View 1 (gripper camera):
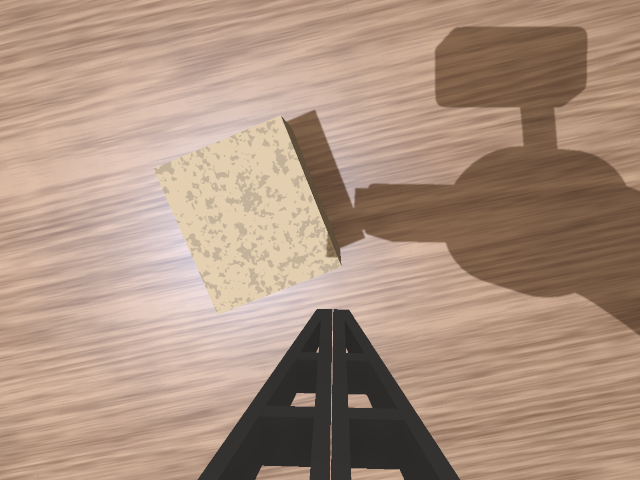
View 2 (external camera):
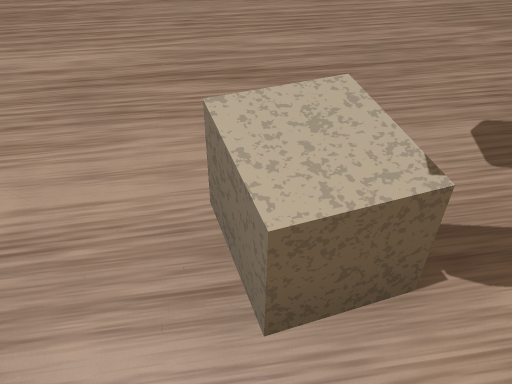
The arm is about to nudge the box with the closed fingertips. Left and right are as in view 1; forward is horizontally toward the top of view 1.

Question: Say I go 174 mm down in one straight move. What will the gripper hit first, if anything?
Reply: The box
